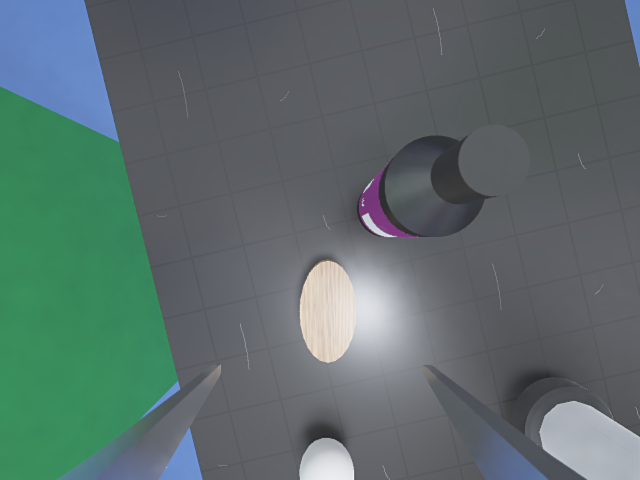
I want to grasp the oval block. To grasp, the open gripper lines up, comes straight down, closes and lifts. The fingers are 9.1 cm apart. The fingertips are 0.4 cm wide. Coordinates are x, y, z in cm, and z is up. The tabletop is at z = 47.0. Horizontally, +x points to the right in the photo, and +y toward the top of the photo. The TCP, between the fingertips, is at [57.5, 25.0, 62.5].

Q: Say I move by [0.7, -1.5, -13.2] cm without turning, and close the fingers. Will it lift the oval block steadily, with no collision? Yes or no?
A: No

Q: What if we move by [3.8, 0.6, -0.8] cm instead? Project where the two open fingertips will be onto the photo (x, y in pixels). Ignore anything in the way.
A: [305, 348] and [494, 348]

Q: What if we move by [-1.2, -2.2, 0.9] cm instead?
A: [185, 431] and [403, 432]

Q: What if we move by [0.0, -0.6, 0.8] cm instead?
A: [213, 393] and [430, 393]

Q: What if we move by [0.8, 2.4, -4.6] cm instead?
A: [263, 292] and [406, 292]

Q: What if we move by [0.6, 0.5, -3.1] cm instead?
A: [252, 330] and [410, 330]

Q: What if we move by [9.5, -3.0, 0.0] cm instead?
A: [431, 435] and [634, 436]

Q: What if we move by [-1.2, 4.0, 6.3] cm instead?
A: [36, 332] and [488, 332]

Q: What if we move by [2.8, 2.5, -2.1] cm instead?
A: [288, 301] and [459, 301]
